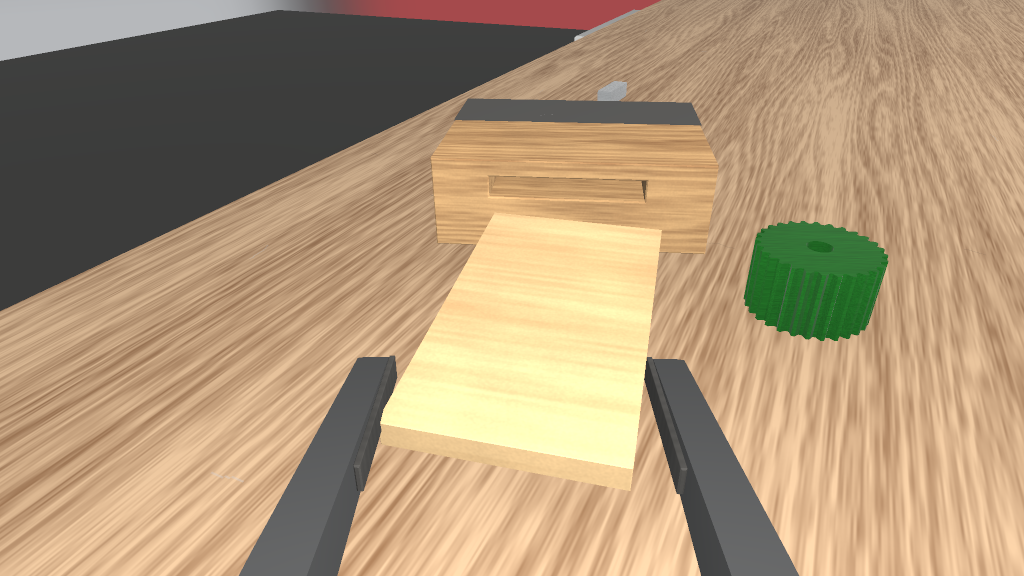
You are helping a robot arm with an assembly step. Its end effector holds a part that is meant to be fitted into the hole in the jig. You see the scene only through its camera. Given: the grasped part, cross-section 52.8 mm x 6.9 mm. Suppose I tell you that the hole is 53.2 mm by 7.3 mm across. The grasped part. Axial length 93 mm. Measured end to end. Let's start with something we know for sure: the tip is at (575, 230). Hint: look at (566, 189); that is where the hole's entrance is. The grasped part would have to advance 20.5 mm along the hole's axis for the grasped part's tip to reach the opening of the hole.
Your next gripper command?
Swing the part's back end 7° right and 5° towards the camera, pivoting on its tip. Shift the part 4.3 mm left and 5.2 mm towards the camera. Then push it straight in.
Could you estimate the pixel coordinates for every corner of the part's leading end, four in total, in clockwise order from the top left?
(494, 212), (661, 229), (659, 248), (495, 230)
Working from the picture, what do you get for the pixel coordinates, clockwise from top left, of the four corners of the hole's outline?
(488, 176), (646, 181), (644, 202), (489, 196)
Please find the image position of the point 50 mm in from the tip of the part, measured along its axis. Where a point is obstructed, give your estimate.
(543, 326)
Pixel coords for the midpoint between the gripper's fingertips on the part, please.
(520, 367)
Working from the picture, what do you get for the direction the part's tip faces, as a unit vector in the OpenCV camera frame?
[0.24, -0.56, 0.79]
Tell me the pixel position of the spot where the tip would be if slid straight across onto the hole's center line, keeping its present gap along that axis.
(563, 214)
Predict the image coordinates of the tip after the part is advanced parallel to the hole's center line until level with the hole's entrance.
(577, 204)
